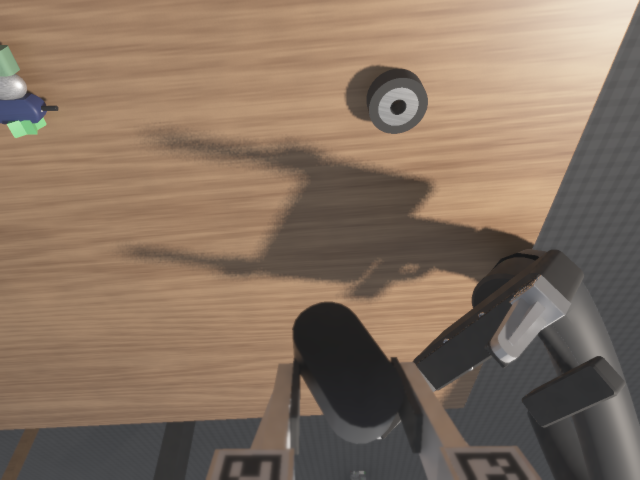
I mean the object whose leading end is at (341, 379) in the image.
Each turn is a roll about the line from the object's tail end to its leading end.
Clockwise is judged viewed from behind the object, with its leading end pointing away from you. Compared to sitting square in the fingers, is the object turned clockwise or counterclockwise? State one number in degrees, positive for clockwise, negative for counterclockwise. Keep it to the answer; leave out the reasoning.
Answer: -30

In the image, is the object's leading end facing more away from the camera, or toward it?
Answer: Away

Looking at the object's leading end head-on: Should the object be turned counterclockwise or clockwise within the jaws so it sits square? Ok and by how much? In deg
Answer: Counterclockwise, 30°

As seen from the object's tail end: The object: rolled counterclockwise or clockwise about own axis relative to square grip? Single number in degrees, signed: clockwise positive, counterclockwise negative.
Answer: -30

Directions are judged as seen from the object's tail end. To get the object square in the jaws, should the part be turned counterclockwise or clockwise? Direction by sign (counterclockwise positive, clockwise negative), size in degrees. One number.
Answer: -30
